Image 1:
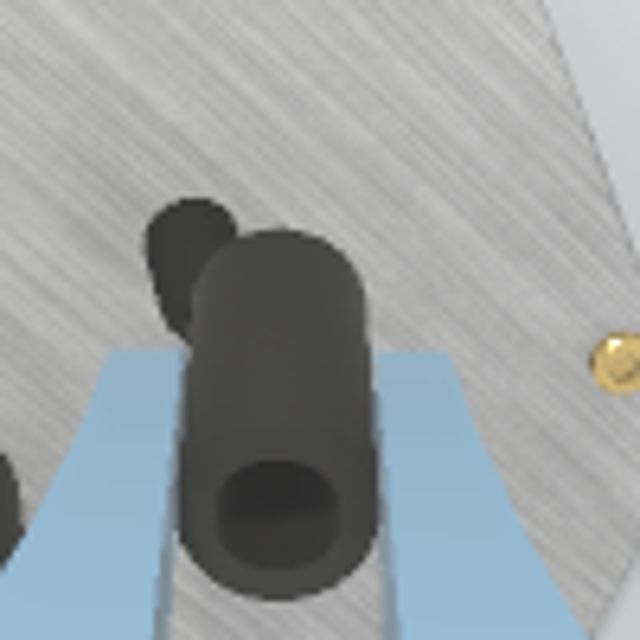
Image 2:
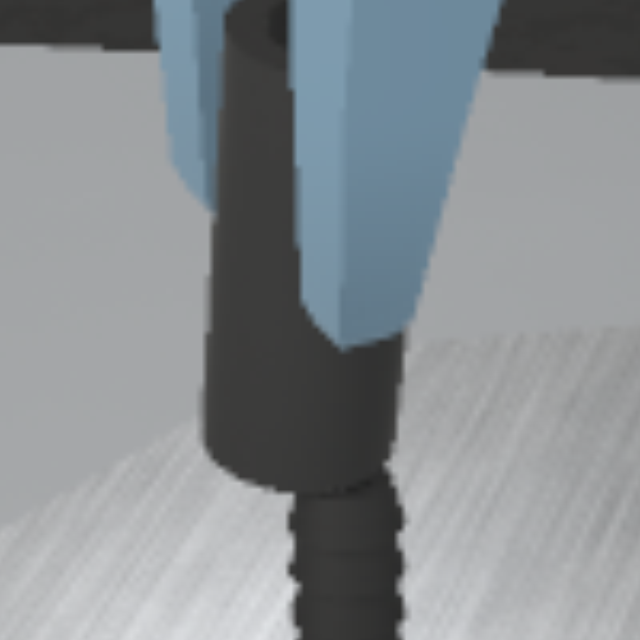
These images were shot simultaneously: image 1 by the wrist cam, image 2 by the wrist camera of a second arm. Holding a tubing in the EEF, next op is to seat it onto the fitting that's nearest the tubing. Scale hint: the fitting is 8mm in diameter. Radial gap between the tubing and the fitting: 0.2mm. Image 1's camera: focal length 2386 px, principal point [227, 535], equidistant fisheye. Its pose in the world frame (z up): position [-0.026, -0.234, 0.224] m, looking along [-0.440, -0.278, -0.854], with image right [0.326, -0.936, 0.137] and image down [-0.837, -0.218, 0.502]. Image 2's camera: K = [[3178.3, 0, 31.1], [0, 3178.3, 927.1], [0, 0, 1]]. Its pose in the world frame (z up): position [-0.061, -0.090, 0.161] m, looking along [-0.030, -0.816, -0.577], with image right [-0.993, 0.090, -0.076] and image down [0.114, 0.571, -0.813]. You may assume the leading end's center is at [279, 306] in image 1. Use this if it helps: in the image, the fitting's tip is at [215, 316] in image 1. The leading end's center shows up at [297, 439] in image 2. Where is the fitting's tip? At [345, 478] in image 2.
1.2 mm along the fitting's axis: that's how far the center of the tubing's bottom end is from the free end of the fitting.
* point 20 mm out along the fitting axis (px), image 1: [253, 439]
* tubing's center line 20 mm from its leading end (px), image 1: [278, 436]
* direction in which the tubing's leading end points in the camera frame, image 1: [0.02, -0.53, 0.85]
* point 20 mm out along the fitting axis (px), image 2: [339, 197]
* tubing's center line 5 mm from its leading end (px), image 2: [302, 377]
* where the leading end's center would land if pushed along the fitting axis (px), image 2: [297, 455]
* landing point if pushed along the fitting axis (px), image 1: [277, 299]
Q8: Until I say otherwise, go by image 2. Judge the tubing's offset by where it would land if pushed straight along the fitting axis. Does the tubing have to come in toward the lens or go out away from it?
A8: in
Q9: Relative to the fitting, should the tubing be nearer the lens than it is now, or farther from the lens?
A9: Nearer
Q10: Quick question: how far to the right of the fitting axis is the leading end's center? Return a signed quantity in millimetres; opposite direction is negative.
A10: -3
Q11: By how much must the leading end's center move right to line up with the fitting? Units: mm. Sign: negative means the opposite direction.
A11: +3
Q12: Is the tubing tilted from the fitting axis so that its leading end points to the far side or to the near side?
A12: far side
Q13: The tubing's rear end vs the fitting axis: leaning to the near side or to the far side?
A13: near side
